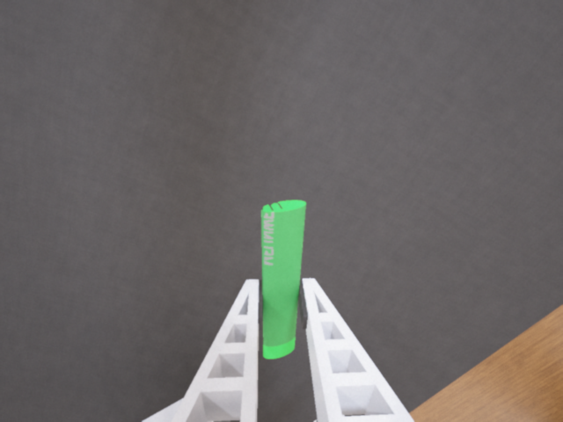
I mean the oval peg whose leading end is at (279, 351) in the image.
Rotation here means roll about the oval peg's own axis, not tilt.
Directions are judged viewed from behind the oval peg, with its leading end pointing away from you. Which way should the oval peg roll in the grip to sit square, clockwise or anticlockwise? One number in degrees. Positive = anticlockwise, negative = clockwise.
-16
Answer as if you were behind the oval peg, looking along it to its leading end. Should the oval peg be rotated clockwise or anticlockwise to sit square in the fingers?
Clockwise
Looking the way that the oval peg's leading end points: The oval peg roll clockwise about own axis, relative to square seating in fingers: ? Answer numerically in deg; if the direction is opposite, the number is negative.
-16
